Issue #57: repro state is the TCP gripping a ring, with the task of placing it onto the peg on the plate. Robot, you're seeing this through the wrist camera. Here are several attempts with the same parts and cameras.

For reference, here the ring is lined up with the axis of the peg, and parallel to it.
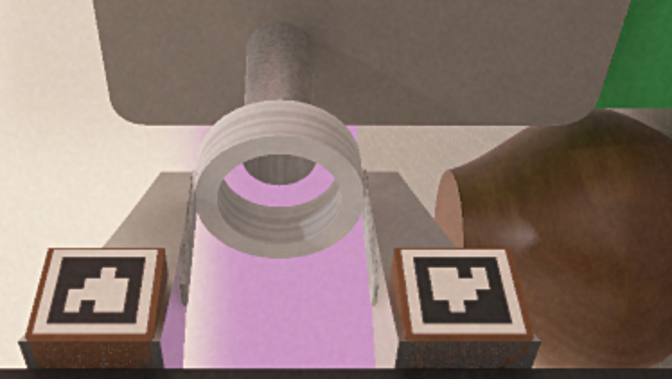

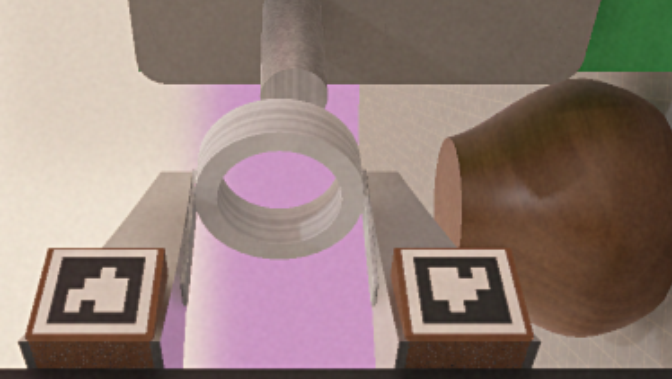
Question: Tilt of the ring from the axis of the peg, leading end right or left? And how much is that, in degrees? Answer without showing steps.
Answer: 0°
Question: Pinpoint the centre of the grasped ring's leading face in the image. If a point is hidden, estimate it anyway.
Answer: [279, 164]

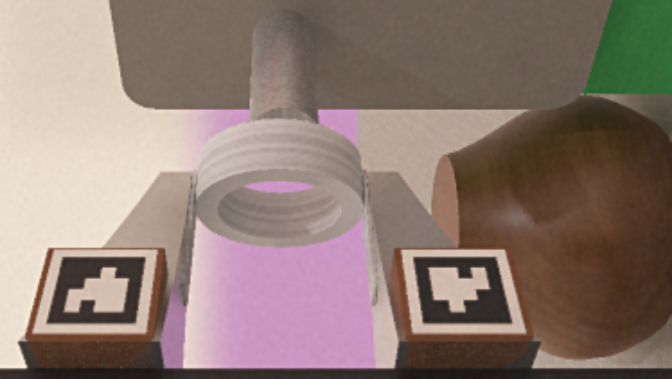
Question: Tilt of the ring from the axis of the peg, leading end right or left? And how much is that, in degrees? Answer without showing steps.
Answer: 0°
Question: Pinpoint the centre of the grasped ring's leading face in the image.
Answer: [279, 163]

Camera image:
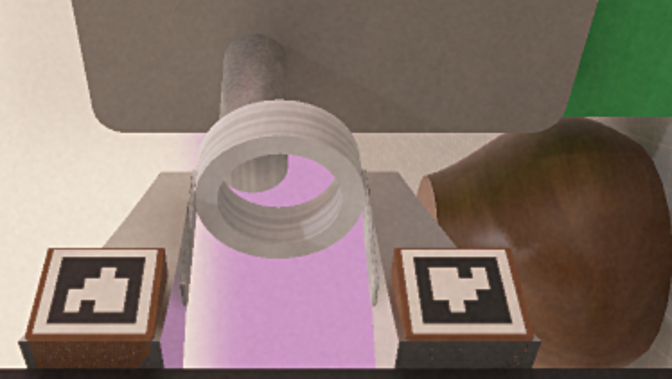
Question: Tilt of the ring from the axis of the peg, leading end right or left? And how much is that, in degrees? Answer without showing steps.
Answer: left, 1°
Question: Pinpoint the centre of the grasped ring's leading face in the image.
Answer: [278, 164]

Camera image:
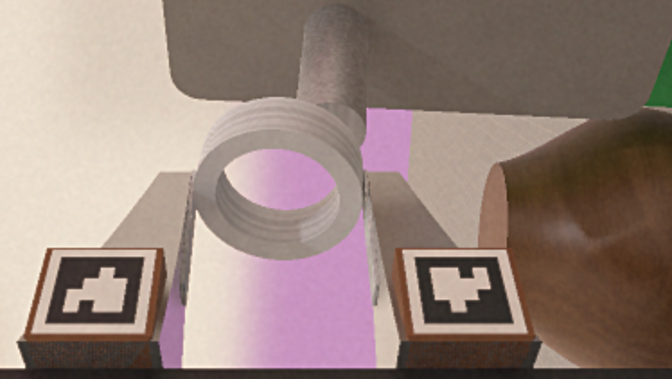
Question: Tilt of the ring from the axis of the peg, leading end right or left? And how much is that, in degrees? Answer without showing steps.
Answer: 0°
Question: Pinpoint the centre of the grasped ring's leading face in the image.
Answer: [281, 164]

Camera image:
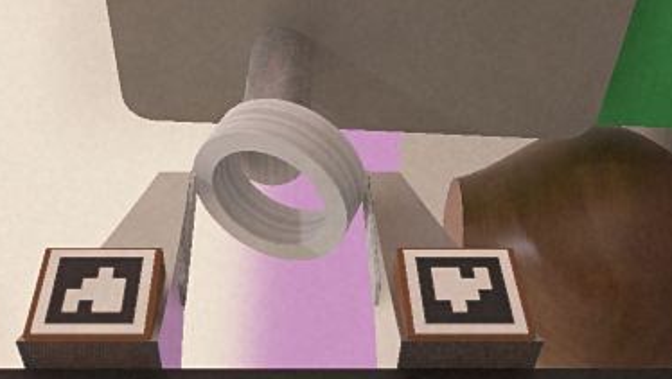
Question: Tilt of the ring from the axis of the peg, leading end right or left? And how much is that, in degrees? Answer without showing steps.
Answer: right, 19°
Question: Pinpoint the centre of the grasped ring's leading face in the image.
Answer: [289, 164]

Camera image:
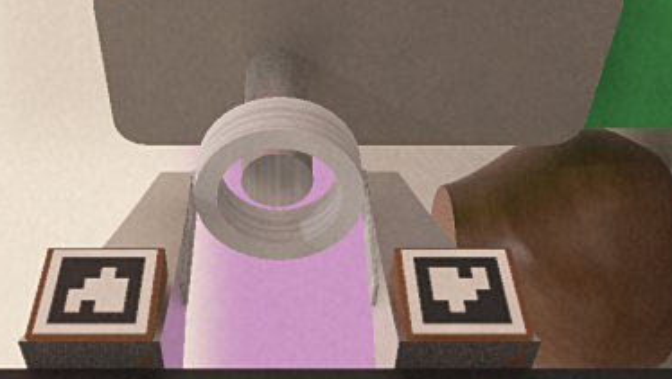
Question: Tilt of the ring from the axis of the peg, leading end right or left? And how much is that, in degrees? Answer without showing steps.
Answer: 0°
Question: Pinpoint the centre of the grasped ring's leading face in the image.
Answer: [279, 164]

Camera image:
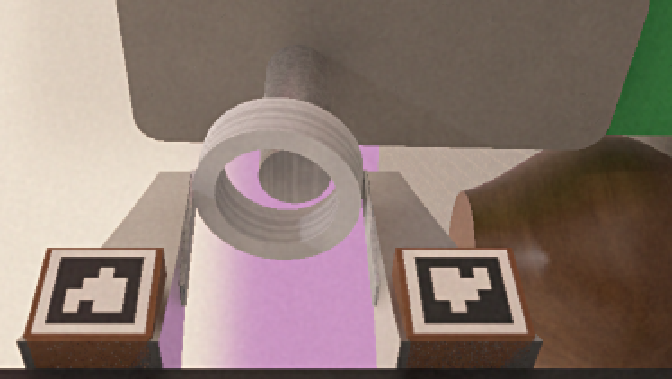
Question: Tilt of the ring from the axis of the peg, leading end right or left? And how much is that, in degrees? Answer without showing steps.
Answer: right, 5°
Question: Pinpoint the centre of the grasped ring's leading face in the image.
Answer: [282, 164]
